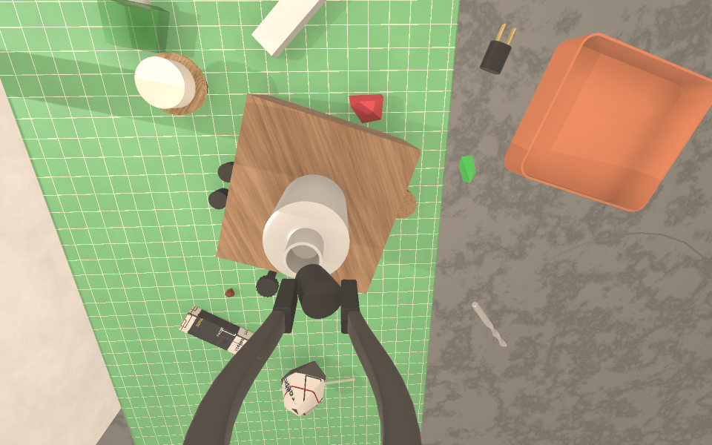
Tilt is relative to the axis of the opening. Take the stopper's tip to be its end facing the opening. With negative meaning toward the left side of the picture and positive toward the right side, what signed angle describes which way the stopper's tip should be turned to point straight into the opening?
+20°
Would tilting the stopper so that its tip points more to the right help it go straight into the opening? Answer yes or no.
yes
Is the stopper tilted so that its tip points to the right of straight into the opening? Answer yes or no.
no
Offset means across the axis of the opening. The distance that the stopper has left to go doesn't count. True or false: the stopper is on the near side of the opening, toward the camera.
True
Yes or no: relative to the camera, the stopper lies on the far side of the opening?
No
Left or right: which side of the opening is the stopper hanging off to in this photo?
right
